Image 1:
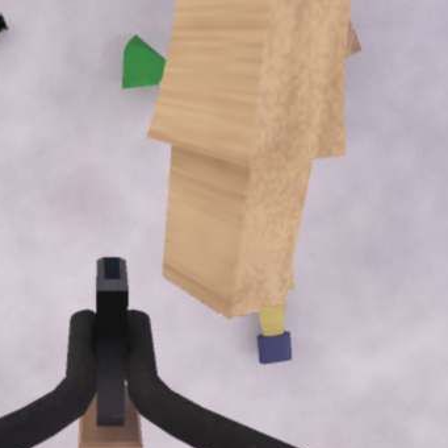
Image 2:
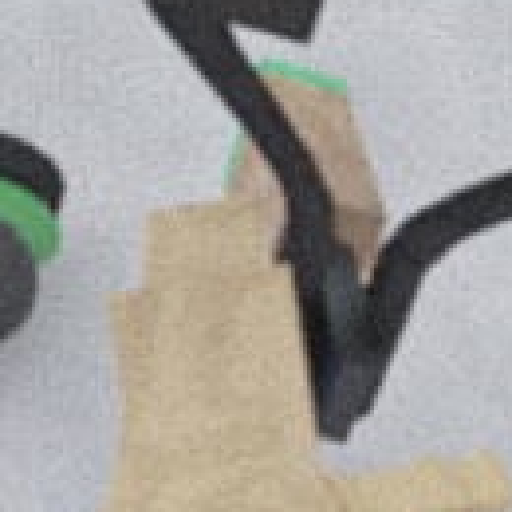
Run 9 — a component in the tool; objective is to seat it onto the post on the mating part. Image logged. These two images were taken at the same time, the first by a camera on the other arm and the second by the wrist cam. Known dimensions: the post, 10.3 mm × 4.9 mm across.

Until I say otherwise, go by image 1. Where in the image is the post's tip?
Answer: (111, 267)
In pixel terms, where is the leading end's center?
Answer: (220, 289)
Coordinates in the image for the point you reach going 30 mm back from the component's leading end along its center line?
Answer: (251, 53)
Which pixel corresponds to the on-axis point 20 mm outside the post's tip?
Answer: (113, 136)
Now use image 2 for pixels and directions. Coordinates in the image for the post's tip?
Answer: (341, 399)
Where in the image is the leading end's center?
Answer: (217, 280)
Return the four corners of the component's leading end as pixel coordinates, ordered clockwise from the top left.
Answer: (145, 210), (259, 189), (285, 346), (178, 364)
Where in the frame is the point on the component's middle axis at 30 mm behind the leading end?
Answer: (217, 459)
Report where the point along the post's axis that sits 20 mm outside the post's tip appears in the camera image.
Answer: (364, 505)
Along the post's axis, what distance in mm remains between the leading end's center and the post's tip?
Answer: 0.8 mm
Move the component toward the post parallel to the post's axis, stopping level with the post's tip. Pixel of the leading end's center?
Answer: (217, 277)
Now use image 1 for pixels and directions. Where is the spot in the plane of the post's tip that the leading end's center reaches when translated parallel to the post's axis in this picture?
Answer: (219, 294)
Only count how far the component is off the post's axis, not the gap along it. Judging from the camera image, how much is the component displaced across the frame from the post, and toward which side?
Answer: 16.2 mm toward the right
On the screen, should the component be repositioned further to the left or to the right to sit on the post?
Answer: It should be repositioned further to the left.
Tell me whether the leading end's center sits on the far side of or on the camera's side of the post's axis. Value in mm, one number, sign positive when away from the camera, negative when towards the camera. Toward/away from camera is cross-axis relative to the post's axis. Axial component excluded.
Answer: -6.3
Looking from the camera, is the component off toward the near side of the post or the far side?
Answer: Near side
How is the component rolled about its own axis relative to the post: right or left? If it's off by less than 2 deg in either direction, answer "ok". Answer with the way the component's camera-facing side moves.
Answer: Right
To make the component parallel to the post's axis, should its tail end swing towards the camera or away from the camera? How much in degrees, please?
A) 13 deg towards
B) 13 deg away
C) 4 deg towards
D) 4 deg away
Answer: C
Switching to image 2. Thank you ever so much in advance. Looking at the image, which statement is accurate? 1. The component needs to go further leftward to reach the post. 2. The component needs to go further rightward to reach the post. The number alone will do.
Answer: 2
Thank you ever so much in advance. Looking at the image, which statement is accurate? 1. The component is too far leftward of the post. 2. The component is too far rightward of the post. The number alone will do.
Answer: 1
